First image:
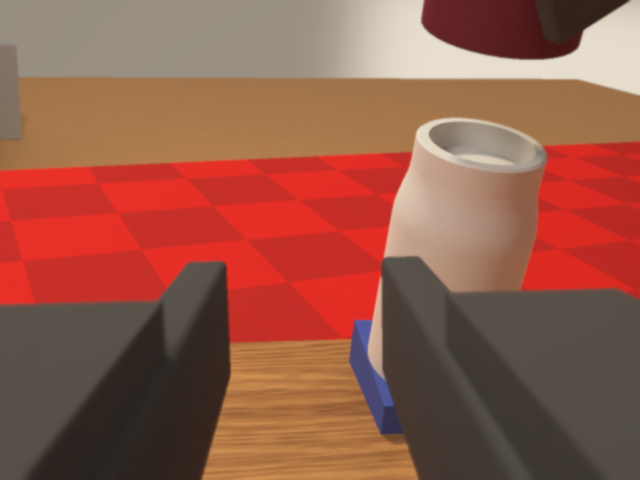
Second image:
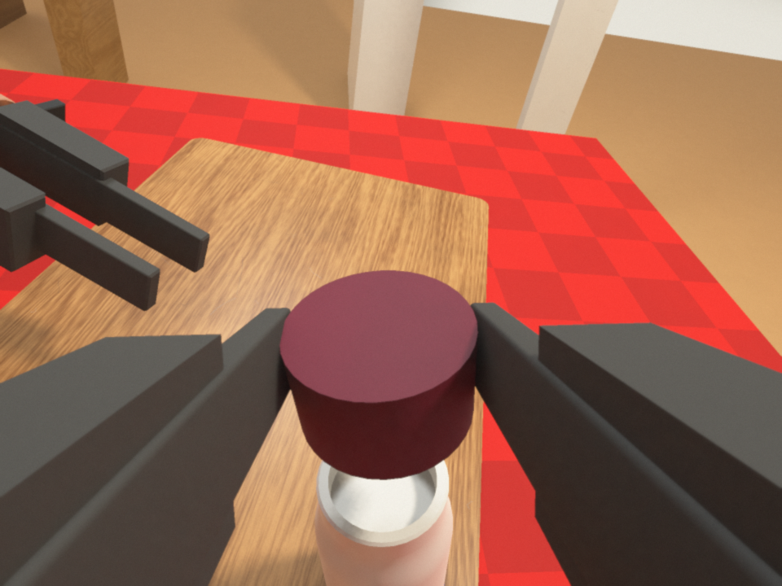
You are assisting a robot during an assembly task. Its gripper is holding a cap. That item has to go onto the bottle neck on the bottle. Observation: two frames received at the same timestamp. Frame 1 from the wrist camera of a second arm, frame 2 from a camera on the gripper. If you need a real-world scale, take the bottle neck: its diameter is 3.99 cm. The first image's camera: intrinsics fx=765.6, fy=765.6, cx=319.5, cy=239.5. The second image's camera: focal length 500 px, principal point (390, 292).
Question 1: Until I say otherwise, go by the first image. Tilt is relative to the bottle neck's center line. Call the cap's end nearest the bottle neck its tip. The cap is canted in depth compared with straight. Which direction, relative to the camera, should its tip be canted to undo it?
Toward the camera

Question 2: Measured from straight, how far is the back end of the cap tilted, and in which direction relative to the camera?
5°, toward the camera

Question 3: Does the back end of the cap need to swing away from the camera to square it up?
Yes

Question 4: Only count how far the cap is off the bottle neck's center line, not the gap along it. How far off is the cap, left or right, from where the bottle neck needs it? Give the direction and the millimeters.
2.3 mm left
